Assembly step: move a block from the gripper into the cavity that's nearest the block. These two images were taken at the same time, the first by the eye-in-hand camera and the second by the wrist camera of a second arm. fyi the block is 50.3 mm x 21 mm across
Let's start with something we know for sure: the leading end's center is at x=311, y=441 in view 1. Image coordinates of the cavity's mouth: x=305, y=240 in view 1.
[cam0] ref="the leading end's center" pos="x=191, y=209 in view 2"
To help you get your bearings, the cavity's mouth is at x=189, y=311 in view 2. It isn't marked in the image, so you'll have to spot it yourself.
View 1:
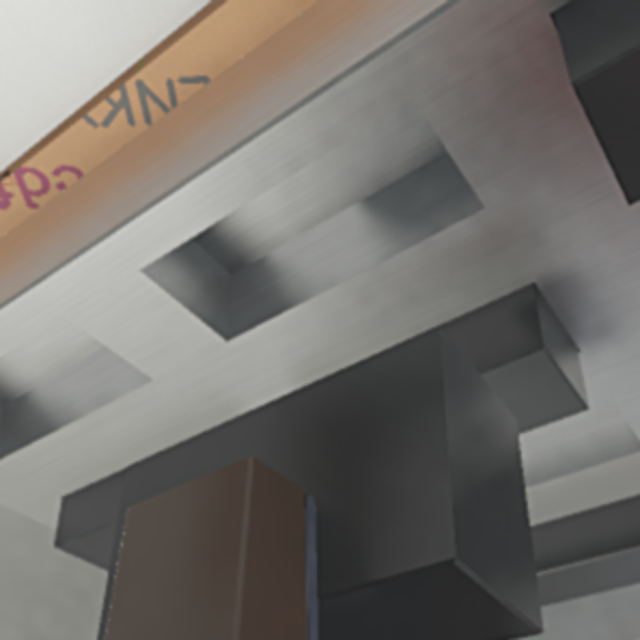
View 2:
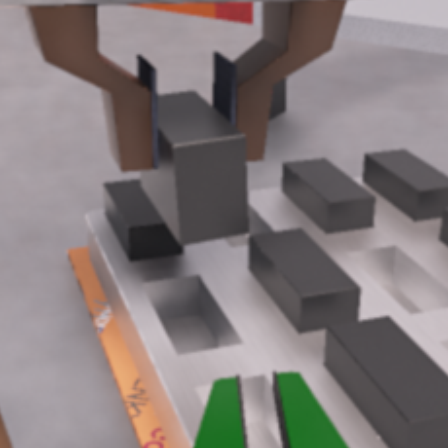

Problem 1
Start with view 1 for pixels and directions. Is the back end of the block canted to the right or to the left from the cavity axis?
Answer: Left

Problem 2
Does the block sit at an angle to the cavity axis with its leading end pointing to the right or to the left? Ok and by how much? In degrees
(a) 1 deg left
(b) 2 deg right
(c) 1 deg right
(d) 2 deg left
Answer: b

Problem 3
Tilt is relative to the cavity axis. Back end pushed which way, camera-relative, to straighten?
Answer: Away from the camera.

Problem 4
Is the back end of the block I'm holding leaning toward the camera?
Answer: Yes.

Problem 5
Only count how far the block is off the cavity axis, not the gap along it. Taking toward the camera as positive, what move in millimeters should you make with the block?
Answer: 2 mm
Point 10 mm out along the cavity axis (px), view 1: x=304, y=287
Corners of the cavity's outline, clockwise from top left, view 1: x=138, y=270, x=413, y=98, x=485, y=208, x=227, y=342
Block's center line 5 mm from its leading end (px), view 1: x=310, y=472
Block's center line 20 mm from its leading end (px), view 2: x=187, y=148
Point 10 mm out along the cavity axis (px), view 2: x=188, y=285
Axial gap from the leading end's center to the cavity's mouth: 37 mm
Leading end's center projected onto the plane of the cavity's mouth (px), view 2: x=194, y=310
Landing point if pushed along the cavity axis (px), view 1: x=311, y=248

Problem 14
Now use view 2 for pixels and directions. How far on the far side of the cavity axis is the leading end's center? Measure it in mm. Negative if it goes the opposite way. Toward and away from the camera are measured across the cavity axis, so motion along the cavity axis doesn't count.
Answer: 0

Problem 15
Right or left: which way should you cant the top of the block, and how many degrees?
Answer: Right, 2 degrees

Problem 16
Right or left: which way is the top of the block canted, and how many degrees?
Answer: Left, 2 degrees
